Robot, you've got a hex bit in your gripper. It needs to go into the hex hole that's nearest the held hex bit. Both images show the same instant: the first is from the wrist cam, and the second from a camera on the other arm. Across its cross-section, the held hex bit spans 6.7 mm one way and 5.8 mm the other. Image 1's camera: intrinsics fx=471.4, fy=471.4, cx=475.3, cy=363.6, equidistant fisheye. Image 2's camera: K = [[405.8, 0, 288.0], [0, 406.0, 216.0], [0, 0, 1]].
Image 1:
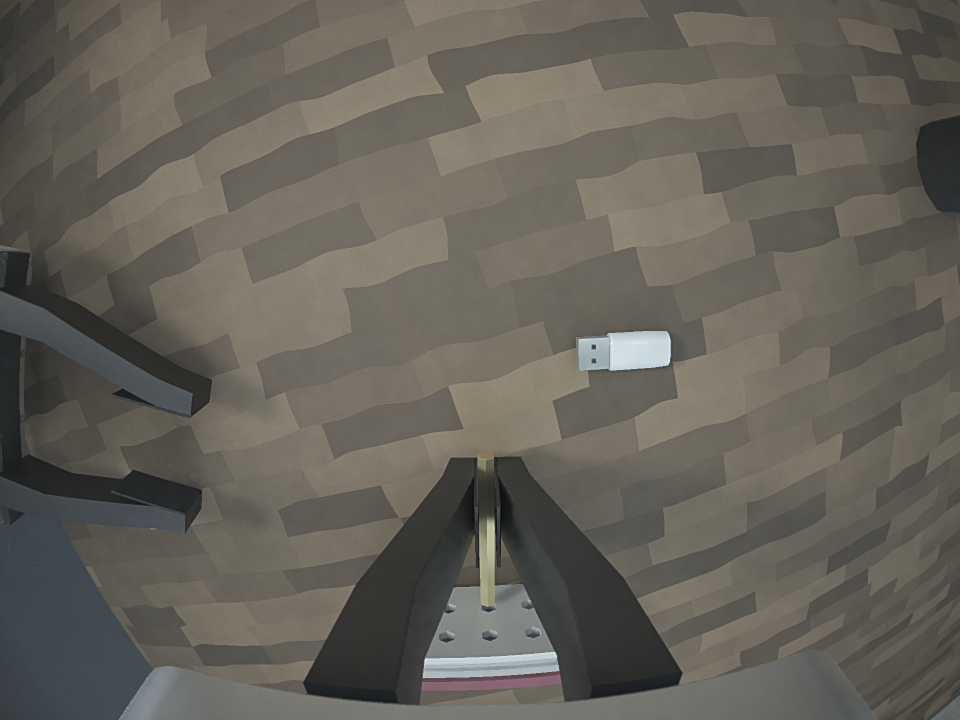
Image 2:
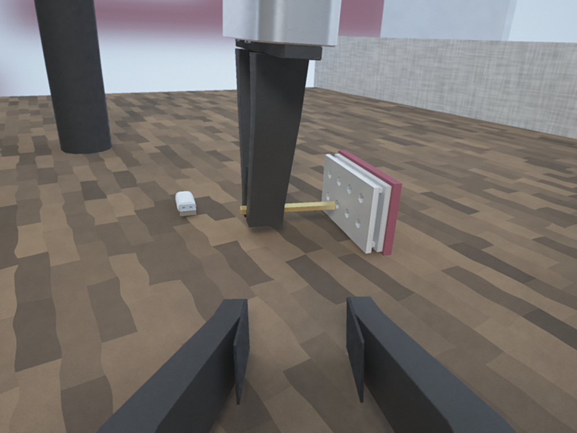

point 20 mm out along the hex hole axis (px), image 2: x=311, y=206
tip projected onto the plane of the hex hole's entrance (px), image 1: x=487, y=606
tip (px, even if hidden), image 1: x=487, y=602
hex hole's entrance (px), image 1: x=488, y=607
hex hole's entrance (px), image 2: x=336, y=204
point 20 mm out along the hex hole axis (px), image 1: x=486, y=570
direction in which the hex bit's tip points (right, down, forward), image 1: [0.02, 0.97, 0.22]
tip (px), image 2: x=334, y=205
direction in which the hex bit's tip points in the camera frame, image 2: [0.96, -0.06, 0.28]
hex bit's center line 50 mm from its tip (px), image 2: x=267, y=209
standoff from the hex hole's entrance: 2 mm
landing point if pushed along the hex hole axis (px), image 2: x=337, y=205
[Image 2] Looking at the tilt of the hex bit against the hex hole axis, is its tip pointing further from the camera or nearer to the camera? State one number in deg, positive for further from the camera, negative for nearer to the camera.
-1
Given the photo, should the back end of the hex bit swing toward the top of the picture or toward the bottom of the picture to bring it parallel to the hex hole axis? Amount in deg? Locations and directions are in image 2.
down, 2°
